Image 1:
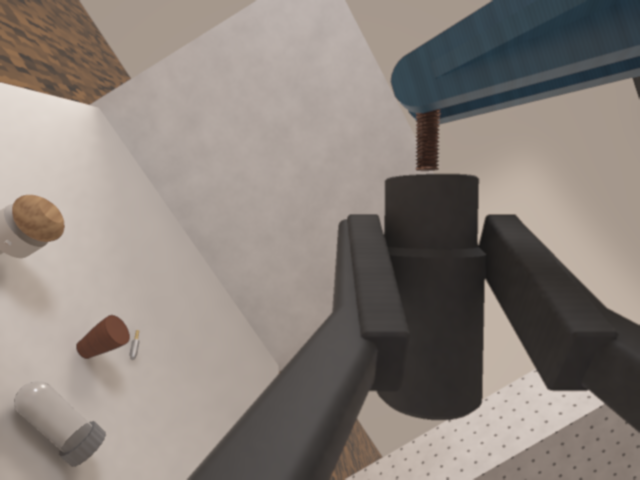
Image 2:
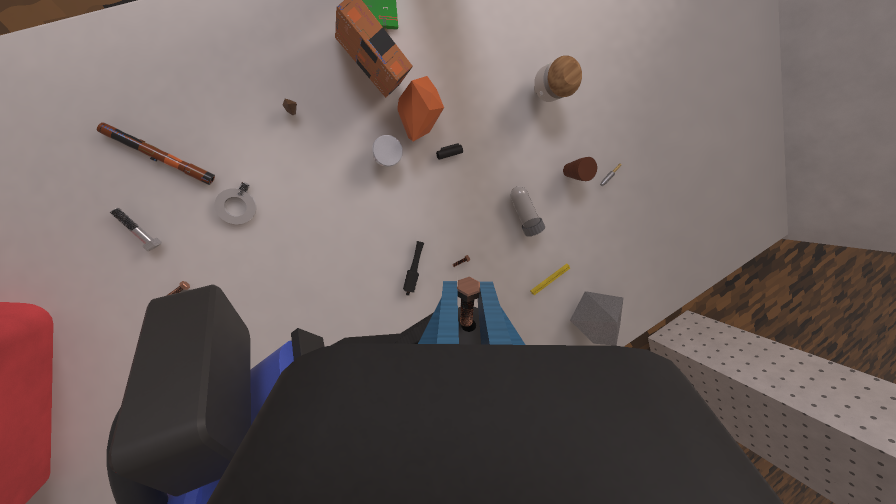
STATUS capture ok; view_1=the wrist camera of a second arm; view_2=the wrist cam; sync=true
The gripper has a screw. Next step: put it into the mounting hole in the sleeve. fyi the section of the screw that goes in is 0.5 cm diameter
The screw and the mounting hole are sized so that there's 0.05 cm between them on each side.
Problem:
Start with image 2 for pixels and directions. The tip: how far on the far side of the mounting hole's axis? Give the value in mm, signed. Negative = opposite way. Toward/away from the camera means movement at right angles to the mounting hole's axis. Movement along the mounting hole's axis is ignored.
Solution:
0.5
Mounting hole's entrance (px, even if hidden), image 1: (430, 178)
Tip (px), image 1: (427, 170)
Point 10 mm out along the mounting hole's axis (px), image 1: (431, 130)
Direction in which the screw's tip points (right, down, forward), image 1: [0.00, 1.00, 0.05]
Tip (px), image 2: (466, 321)
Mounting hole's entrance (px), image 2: (468, 325)
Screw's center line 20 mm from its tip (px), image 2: (468, 290)
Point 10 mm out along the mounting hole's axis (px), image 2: (469, 310)
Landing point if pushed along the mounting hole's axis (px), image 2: (466, 323)
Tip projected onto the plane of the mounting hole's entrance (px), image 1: (427, 177)
